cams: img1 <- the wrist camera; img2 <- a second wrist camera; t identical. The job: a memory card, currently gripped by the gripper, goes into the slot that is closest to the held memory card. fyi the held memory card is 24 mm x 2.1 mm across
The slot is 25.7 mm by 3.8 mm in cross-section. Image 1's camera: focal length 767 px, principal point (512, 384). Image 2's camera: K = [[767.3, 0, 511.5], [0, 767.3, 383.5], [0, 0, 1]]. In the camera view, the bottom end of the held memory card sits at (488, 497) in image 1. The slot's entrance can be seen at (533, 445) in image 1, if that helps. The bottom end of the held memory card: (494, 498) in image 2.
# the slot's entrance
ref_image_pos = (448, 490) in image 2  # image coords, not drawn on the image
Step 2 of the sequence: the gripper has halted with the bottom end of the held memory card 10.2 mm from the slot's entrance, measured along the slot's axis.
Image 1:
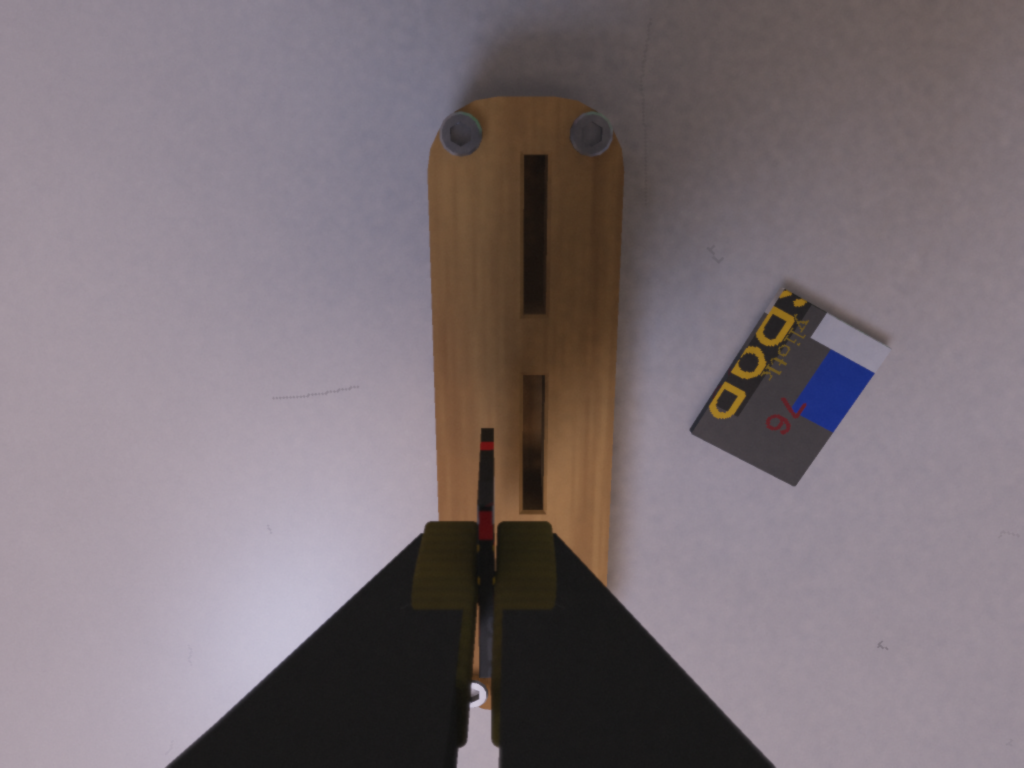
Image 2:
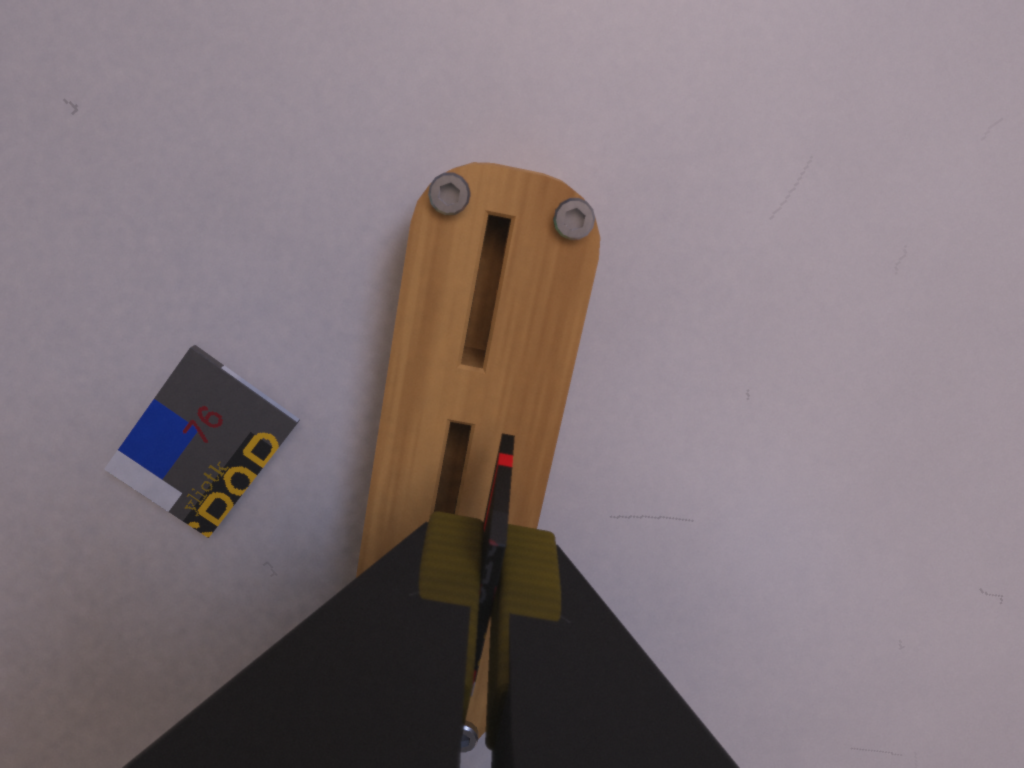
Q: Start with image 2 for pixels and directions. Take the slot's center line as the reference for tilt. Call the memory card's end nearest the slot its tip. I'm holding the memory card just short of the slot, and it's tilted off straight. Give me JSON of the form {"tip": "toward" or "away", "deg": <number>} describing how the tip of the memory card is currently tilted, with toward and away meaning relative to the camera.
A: {"tip": "toward", "deg": 4}
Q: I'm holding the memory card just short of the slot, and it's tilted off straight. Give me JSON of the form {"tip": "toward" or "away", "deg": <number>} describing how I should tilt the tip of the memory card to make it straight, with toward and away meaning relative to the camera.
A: {"tip": "away", "deg": 4}
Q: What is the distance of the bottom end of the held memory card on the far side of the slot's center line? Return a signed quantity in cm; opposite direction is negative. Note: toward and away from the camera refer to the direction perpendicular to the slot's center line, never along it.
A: -0.45
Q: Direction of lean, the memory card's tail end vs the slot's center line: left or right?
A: left
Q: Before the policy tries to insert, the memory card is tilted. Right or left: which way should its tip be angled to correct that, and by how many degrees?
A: Left, 2 degrees
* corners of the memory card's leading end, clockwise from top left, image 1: (481, 427), (494, 427), (494, 563), (482, 563)
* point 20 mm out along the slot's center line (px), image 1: (537, 495)
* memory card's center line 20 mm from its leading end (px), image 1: (487, 551)
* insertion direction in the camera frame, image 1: [0.00, -0.30, 0.95]
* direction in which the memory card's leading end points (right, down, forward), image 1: [-0.02, -0.24, 0.97]
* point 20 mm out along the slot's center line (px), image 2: (438, 546)
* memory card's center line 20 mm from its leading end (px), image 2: (486, 568)
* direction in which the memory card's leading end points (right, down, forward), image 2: [0.04, -0.36, 0.93]
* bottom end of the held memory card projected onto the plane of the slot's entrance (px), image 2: (495, 472)
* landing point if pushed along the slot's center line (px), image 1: (489, 471)
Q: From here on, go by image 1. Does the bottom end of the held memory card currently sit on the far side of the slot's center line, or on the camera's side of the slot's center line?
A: far side
